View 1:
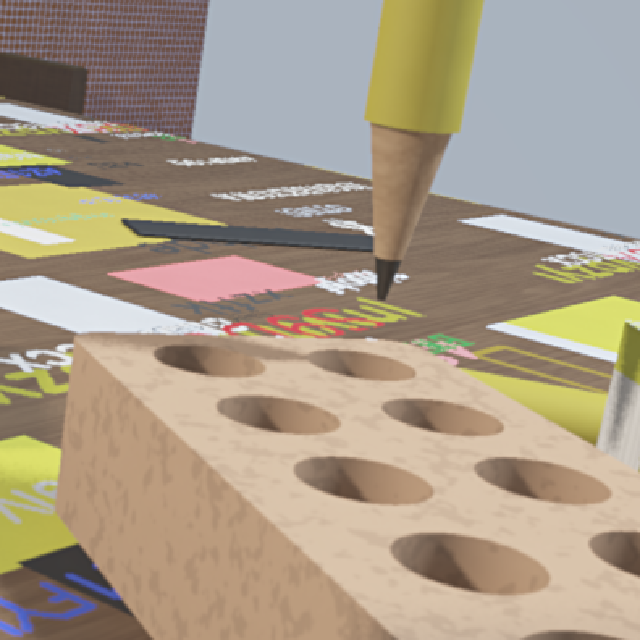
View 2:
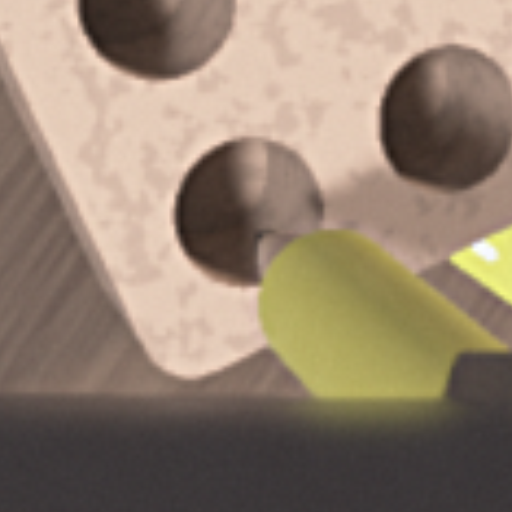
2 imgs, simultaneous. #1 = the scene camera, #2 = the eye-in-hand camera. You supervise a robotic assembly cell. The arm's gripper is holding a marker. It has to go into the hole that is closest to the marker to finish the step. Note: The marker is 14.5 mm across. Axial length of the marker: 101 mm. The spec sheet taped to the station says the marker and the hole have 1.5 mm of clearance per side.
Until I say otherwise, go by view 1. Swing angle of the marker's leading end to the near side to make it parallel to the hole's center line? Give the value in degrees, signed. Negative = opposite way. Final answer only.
0
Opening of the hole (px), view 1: (360, 364)
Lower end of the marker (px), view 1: (381, 299)
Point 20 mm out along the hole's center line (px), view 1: (382, 240)
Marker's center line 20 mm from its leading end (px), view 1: (403, 172)
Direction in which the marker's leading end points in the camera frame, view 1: [-0.11, 0.94, 0.31]
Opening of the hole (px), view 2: (249, 213)
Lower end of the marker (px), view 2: (261, 235)
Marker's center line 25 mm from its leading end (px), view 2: (324, 296)
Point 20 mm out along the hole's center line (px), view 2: (295, 256)
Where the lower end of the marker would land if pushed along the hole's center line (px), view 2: (237, 213)
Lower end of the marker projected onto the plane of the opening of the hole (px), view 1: (369, 366)
